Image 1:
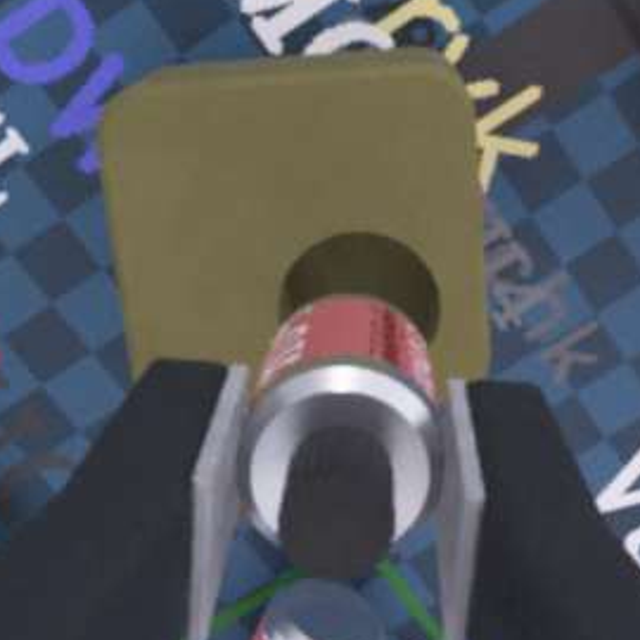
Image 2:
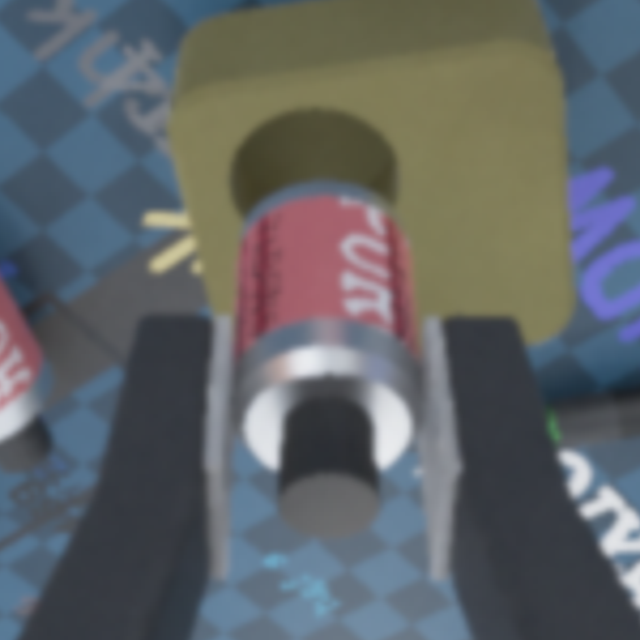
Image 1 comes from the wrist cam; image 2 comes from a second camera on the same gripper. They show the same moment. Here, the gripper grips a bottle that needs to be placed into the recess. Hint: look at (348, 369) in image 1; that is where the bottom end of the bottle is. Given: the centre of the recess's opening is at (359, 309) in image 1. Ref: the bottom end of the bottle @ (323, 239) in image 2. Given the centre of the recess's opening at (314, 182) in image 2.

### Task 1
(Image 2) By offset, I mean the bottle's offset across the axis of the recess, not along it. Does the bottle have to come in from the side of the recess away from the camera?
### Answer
No
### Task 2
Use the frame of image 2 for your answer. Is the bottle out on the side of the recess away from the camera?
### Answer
No
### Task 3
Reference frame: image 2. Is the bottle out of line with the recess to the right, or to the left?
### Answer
right
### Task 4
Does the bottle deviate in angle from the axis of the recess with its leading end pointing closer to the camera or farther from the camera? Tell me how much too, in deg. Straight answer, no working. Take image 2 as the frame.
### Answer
5° closer
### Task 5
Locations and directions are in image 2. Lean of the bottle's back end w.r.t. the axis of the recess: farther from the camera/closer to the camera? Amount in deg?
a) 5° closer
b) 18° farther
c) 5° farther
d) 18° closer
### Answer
c
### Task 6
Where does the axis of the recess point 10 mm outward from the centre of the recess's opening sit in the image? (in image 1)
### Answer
(358, 333)
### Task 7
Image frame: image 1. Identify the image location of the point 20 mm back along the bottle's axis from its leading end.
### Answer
(344, 421)
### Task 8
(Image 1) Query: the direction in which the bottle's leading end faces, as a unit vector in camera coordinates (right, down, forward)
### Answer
[-0.05, -0.16, 0.99]
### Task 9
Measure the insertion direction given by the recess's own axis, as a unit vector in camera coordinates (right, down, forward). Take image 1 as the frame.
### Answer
[-0.04, -0.25, 0.97]
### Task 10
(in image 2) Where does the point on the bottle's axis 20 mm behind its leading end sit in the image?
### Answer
(325, 338)
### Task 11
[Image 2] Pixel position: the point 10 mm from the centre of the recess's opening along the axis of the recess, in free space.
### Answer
(315, 219)
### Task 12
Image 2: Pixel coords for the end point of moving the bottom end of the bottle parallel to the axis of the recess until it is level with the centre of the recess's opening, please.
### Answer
(321, 170)
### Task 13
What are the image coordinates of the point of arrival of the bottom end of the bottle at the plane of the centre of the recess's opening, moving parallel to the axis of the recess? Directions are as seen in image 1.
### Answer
(351, 322)
